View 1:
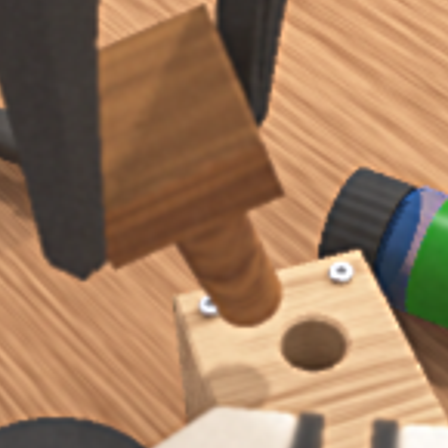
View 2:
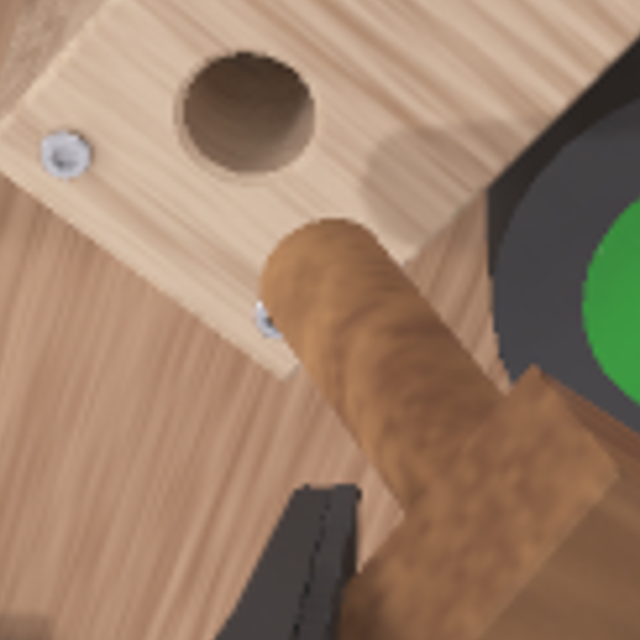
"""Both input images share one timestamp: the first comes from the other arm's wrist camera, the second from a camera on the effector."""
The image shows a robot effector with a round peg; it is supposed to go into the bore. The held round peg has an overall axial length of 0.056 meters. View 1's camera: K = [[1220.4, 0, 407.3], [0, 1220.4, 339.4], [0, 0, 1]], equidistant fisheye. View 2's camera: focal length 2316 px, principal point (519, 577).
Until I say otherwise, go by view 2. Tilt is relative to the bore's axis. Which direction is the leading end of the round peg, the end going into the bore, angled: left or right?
left

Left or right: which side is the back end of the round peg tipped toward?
Right

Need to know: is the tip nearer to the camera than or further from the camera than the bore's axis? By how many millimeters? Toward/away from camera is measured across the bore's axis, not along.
Further, 7.4 mm
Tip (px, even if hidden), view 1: (250, 299)
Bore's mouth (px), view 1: (313, 342)
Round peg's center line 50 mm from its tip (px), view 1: (157, 133)
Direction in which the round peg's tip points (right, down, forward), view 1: [0.11, 0.37, 0.92]
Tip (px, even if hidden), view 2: (317, 270)
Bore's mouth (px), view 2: (249, 118)
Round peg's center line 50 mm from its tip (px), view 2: (576, 615)
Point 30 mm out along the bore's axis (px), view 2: (228, 290)
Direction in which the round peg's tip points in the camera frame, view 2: [-0.40, -0.55, 0.73]
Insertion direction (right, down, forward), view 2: [-0.04, -0.58, 0.81]
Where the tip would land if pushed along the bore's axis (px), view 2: (320, 205)
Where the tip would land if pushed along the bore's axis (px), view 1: (253, 347)

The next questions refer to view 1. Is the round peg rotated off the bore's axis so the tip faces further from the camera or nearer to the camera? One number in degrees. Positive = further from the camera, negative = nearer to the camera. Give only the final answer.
18

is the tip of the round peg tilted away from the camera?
yes
